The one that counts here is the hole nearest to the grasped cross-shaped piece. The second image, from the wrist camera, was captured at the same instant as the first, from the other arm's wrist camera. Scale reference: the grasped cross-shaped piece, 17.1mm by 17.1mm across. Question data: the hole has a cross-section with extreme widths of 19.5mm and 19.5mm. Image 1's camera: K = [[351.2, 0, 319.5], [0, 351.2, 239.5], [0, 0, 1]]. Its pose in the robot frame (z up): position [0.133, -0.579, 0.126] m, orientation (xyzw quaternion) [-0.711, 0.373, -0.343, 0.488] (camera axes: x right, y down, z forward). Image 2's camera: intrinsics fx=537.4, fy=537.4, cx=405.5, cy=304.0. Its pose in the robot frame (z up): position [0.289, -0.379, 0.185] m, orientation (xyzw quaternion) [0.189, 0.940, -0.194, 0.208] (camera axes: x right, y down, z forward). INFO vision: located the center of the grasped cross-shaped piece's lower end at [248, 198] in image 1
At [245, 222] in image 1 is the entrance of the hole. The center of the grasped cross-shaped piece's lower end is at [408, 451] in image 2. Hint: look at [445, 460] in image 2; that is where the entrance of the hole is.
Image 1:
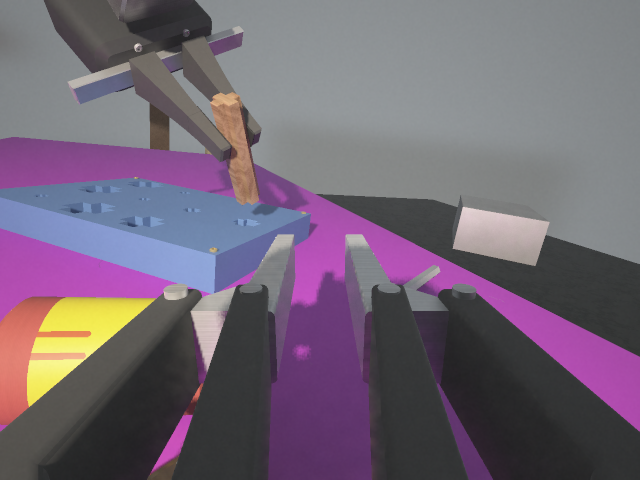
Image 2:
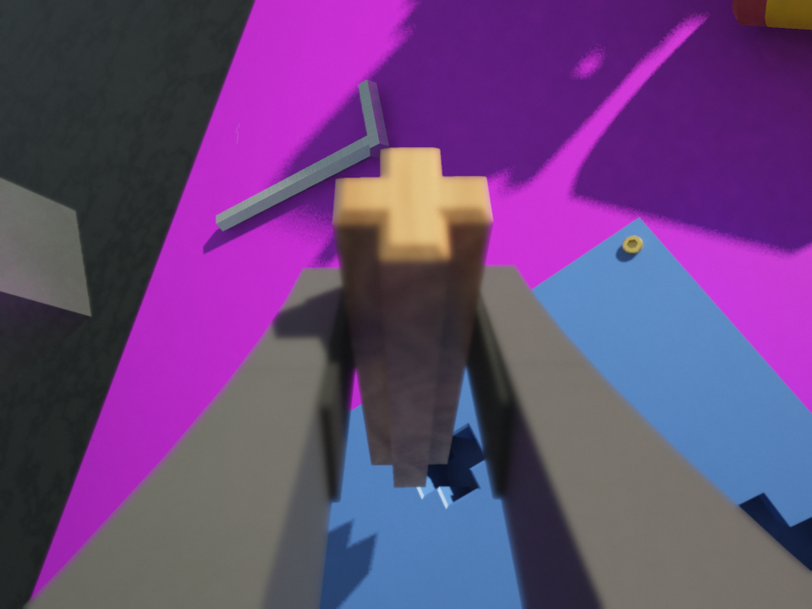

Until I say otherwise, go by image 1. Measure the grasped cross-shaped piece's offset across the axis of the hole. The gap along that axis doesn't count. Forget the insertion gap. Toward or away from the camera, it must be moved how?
Away from the camera
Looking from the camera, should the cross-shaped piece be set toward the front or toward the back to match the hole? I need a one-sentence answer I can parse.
It should be set toward the back.
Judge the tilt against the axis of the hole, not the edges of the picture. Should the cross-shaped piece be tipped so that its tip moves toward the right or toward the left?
Its tip should move toward the left.
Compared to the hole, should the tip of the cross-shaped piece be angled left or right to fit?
Left.
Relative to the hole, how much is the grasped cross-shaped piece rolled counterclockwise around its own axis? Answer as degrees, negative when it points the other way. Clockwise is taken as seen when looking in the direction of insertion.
-22
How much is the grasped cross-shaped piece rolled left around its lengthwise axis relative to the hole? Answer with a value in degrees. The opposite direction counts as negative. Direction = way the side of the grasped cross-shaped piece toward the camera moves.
22
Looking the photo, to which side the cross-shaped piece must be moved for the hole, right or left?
Left
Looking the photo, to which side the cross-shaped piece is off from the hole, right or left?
Right
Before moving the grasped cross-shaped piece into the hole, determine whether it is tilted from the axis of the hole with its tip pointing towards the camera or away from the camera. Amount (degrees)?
away, 29°
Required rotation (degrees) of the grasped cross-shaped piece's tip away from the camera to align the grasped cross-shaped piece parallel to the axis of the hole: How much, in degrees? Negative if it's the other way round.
-29
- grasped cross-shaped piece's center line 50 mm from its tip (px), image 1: [235, 141]
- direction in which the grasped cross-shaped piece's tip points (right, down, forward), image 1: [0.03, 0.68, 0.74]
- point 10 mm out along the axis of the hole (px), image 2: [428, 459]
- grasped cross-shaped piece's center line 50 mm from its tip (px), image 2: [410, 337]
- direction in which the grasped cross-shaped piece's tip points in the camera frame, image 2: [0.00, 0.57, 0.82]
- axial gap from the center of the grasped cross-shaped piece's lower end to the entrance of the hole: 19 mm
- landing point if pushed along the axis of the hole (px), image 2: [442, 455]
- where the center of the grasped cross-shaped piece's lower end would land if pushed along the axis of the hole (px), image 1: [247, 222]
